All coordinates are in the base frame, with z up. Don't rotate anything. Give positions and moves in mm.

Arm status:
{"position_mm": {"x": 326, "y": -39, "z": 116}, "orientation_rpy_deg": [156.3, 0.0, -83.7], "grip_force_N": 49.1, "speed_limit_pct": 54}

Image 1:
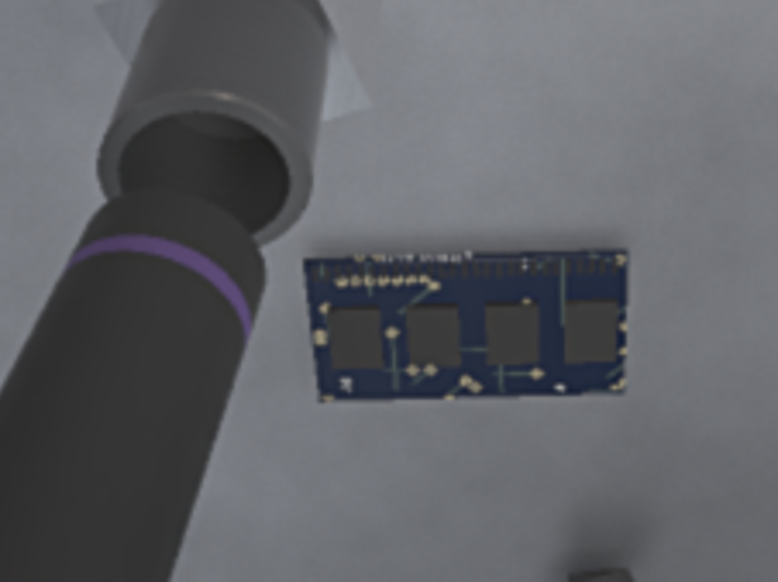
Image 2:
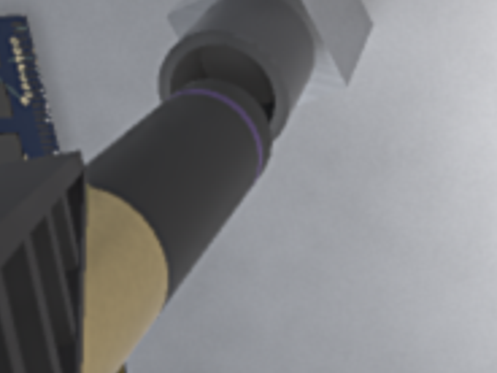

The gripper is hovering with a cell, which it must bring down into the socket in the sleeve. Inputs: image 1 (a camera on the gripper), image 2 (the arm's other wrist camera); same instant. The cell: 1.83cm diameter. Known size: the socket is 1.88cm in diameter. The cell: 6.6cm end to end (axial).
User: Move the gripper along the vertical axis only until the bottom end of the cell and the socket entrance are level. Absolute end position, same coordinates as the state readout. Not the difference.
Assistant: {"x": 326, "y": -39, "z": 102}
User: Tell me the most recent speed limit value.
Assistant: 54%
